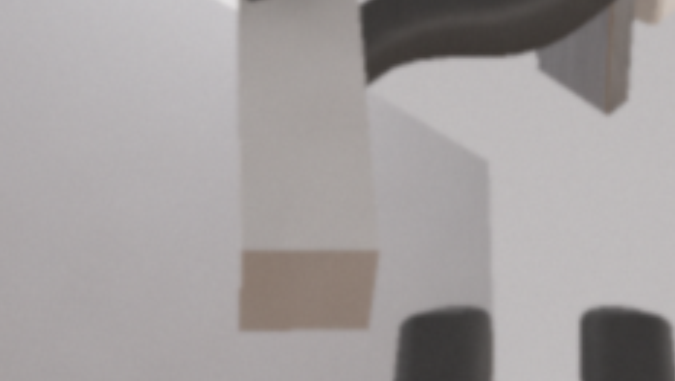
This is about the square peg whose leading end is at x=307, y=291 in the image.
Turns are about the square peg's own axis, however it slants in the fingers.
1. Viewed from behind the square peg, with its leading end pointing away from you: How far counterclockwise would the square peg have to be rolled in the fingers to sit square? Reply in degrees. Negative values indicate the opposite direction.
-11

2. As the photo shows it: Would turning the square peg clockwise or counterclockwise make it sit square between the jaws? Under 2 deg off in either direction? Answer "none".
counterclockwise

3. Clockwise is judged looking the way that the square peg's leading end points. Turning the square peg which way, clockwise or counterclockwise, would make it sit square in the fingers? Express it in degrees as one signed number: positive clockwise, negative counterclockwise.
11

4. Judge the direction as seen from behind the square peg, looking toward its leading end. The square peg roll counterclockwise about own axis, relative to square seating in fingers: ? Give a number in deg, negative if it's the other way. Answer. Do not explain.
11
